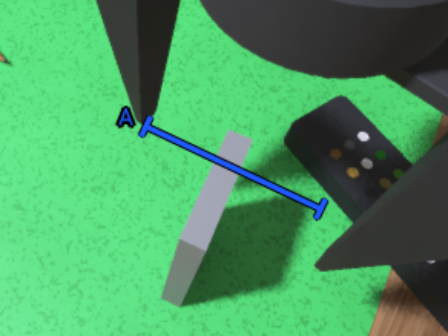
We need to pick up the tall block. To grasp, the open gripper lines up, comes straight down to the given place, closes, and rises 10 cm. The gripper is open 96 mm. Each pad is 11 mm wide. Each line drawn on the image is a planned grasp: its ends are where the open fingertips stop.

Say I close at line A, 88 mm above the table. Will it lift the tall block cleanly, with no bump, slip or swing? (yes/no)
yes
